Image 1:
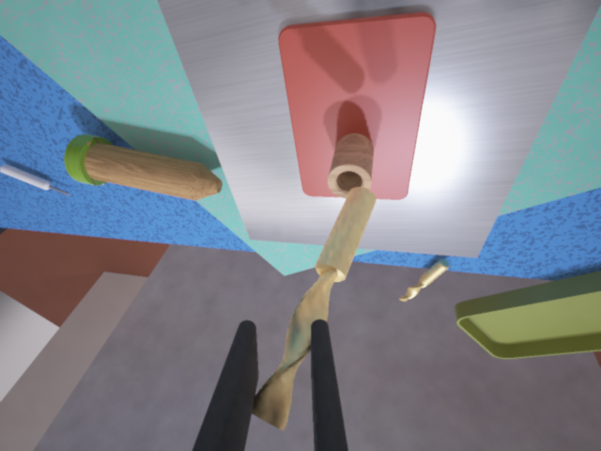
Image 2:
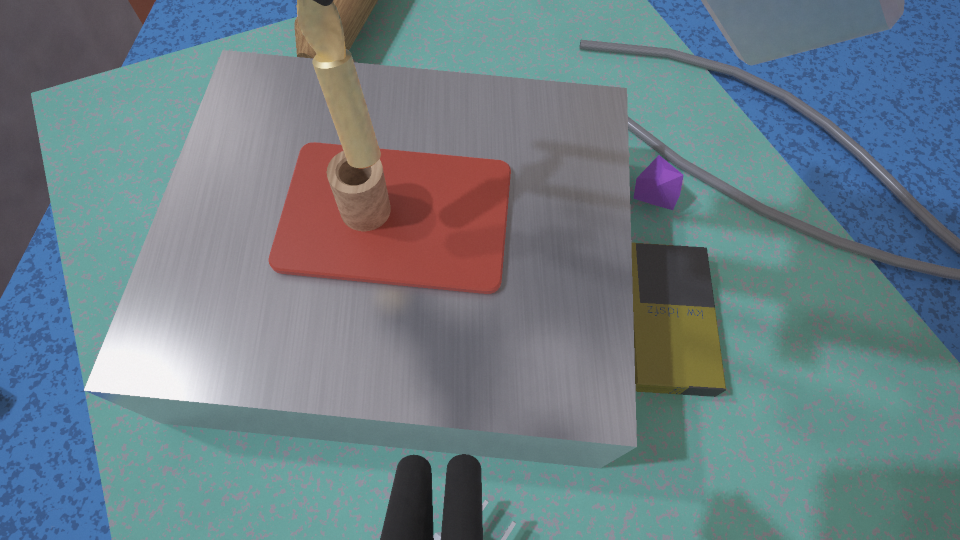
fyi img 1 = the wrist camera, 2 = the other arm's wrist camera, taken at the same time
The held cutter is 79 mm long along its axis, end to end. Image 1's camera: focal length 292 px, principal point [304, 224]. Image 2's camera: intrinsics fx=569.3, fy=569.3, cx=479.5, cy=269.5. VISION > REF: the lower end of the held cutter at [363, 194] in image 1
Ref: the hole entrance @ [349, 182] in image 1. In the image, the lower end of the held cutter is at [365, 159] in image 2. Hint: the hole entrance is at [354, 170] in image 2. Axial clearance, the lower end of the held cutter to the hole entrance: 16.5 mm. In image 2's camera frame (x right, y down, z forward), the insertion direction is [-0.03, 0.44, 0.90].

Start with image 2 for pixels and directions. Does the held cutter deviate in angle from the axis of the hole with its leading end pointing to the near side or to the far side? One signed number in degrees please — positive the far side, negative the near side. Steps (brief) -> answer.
If it were straight, the held cutter would be seen about 38° from end-on
It's seen about 55° from end-on
Its rear end leans 55 - 38 = 17° to the far side, so its leading end points to the near side
=> -17
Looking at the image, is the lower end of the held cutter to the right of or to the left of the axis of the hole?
right
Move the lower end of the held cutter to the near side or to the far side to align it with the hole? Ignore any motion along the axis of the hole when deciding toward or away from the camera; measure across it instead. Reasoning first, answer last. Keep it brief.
Image 2: leading end at [365, 159], hole at [354, 170]
Image 1: leading end at [363, 194], hole at [349, 182]
Let g be the gap along the axis, d the offset away from image 2's camera, and s the offset to the right in image 2
s ≈ 4.1 mm
In image 2 it looks 2.4 mm out along the axis: 0.61 g + 0.8 d - 0.01 s = 2.4
In image 1 it looks 6.1 mm across the axis (right is positive): -0.86 d - 0.51 s = 6.1
Solving: g = 16.5 mm, d = -9.5 mm
=> far side
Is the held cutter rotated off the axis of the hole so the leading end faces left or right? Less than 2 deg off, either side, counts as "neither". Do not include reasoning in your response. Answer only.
right
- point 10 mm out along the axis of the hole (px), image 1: [346, 197]
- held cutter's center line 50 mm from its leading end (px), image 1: [310, 316]
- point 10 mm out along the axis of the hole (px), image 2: [349, 152]
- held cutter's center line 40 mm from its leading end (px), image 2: [325, 38]
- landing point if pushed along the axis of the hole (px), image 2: [372, 189]
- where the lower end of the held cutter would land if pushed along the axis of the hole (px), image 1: [366, 169]
